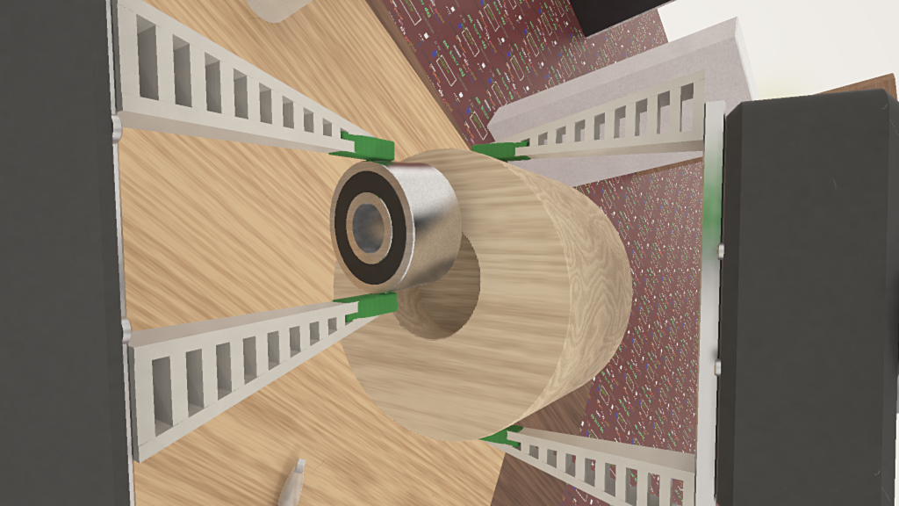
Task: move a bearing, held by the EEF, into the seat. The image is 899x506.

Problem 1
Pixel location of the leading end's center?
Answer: (415, 223)
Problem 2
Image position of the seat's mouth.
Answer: (428, 279)
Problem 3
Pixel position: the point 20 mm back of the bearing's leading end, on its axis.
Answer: (370, 228)
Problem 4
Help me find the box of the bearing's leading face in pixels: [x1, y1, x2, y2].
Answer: [376, 162, 461, 284]
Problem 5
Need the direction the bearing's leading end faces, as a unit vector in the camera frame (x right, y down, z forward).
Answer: [0.67, -0.11, 0.73]
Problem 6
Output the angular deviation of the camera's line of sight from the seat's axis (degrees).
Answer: 37.2 degrees
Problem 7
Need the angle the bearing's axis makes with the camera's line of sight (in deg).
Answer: 46.5 degrees
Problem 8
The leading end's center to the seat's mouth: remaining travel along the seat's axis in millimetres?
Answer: 7 mm
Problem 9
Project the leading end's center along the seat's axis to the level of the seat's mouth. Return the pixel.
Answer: (427, 225)
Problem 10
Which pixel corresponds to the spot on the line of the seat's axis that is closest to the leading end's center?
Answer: (416, 279)
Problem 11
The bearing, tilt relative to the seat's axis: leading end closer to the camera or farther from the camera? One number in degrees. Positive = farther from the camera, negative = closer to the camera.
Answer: -7.8
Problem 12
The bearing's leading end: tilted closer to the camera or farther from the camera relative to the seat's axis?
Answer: Closer
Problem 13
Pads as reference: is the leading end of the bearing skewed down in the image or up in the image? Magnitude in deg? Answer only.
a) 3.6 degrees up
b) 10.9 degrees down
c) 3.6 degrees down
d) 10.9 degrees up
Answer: a
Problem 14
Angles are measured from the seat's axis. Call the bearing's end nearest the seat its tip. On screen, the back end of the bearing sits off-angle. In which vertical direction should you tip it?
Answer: Up
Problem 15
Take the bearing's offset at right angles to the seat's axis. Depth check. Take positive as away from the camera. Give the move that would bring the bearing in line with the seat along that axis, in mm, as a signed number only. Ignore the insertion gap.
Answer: -2
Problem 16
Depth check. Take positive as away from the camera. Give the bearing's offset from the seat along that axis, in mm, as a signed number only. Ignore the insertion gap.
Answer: +2
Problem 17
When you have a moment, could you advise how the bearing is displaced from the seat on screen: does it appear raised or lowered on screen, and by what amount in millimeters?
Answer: Raised, 19 mm
